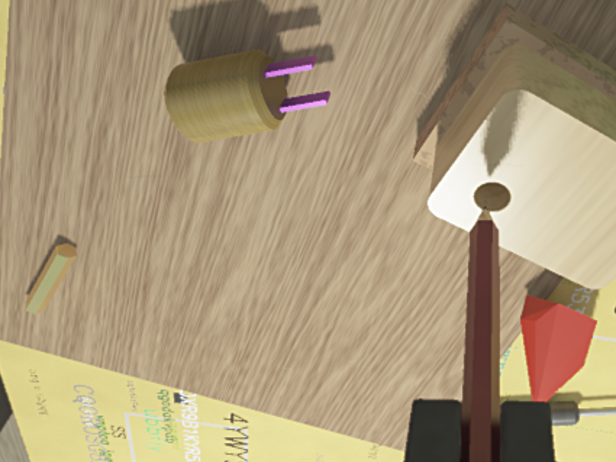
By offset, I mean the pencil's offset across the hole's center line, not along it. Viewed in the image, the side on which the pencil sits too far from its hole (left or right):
Left
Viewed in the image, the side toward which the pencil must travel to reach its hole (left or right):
Right
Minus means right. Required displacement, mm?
-2 mm
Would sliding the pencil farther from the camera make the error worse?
No
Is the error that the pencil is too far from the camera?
No
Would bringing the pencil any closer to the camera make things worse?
Yes
